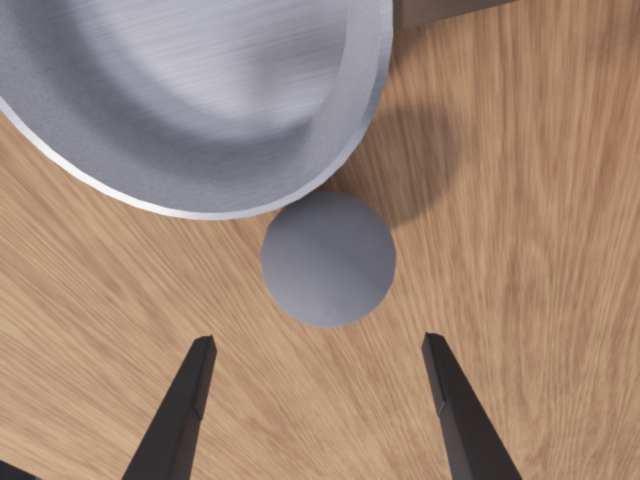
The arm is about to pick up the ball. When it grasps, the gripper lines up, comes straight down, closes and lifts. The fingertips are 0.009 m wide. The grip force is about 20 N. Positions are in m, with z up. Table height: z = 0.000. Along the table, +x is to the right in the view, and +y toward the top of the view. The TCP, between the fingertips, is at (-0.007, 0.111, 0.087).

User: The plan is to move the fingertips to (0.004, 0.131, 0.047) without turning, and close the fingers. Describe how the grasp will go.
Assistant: The fingers miss it, and close on air.

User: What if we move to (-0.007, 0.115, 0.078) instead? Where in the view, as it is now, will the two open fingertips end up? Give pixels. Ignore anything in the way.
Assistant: (218, 313) and (419, 310)
